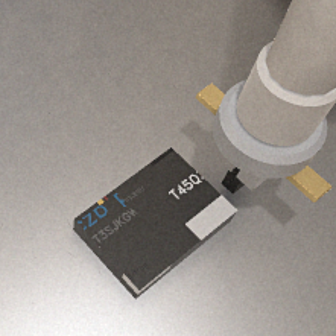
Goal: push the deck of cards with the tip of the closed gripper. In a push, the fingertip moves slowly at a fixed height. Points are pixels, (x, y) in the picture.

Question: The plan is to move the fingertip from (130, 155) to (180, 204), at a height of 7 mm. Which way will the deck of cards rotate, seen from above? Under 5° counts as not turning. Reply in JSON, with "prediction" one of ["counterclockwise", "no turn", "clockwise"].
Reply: {"prediction": "clockwise"}
